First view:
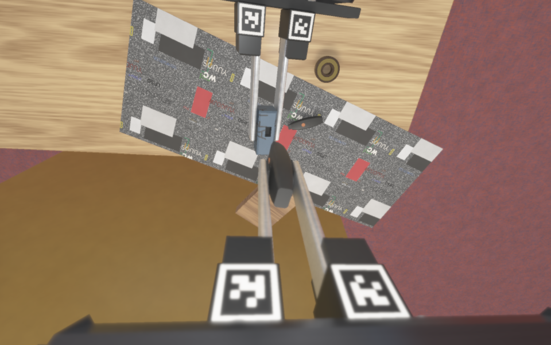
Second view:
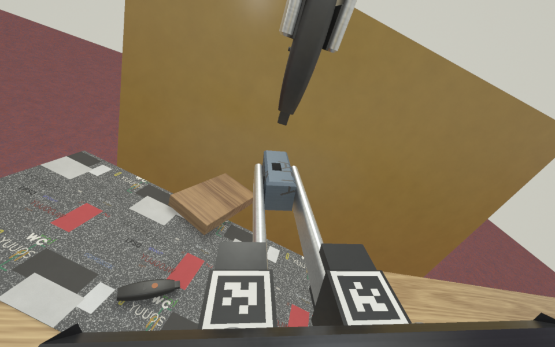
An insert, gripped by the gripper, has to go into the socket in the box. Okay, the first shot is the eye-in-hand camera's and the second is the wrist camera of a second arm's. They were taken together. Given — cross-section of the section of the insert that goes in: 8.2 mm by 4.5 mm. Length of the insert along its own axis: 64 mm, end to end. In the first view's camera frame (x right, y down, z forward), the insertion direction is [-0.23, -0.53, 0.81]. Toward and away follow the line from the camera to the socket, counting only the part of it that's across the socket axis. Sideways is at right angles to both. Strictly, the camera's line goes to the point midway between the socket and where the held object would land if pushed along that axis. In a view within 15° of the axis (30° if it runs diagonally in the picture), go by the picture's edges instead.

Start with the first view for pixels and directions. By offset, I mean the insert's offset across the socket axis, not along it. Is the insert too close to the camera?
No.
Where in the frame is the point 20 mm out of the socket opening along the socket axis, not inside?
[273, 142]
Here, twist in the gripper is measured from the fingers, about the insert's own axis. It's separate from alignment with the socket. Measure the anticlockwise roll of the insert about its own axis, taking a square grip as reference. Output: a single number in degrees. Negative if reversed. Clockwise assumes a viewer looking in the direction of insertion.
-8
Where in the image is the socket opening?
[268, 131]
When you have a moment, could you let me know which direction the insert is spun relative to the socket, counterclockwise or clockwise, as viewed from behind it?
Clockwise
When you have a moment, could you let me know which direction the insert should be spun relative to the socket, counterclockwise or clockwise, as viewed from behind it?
Counterclockwise
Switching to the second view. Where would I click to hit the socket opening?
[276, 166]
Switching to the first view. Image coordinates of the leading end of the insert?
[274, 146]
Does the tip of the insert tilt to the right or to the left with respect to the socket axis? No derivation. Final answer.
Right
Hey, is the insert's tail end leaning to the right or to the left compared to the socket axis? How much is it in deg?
7 degrees left
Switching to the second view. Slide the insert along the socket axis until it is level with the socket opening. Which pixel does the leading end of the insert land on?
[276, 165]
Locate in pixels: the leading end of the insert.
[282, 121]
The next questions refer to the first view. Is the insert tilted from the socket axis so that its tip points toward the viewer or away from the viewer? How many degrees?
8 degrees away
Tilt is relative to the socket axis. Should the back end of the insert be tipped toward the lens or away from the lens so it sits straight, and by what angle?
Away from the lens, 8°
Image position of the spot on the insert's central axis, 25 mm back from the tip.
[277, 162]
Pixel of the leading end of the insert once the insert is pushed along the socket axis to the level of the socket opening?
[267, 133]
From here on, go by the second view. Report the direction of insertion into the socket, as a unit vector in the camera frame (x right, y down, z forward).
[-0.11, 0.87, 0.49]
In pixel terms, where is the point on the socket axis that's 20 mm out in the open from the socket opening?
[281, 130]
